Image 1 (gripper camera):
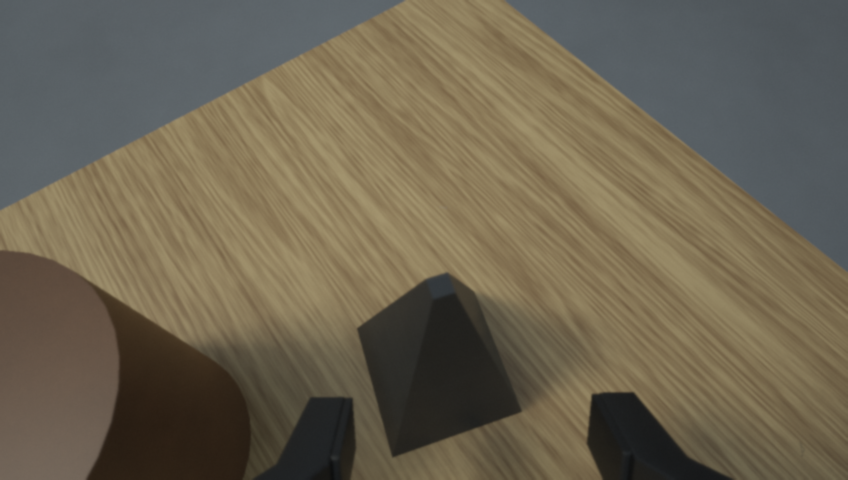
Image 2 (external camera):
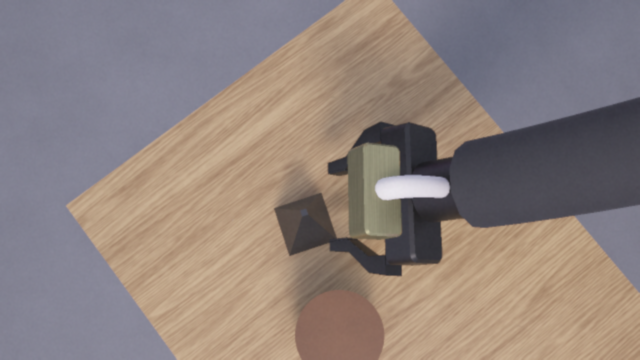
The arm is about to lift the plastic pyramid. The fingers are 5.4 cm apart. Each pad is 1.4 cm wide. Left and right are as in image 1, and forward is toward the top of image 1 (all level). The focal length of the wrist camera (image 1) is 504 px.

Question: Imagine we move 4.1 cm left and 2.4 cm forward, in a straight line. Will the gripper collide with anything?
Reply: Yes.

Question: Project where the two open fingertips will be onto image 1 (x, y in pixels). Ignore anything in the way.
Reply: [197, 324] and [410, 321]

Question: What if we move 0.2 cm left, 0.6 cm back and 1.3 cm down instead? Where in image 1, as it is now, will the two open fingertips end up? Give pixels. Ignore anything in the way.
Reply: [351, 453] and [567, 449]

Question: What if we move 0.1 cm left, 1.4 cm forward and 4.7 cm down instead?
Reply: [373, 395] and [538, 392]

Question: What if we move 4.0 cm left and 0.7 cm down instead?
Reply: [195, 426] and [416, 422]

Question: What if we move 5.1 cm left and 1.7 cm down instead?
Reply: [169, 431] and [374, 428]

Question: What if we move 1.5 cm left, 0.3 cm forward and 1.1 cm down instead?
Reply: [300, 413] and [513, 410]

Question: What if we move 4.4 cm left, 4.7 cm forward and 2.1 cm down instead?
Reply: [230, 272] and [404, 269]

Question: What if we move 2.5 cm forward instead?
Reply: [361, 318] and [573, 314]
